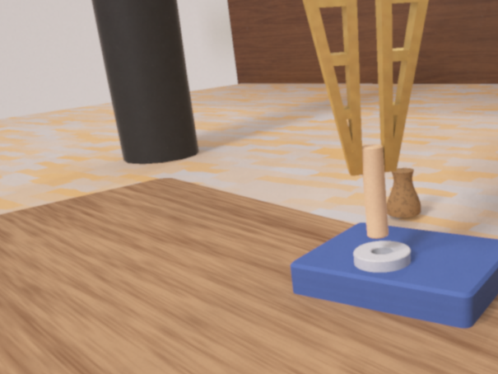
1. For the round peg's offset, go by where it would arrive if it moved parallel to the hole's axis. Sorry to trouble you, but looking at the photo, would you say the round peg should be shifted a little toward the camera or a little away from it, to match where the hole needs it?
away

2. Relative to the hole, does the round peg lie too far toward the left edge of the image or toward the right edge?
It lies too far toward the left edge.

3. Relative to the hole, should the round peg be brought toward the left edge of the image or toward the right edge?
It should be brought toward the right edge.

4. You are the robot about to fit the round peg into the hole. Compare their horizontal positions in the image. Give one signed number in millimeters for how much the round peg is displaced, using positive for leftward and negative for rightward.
+1.3 mm
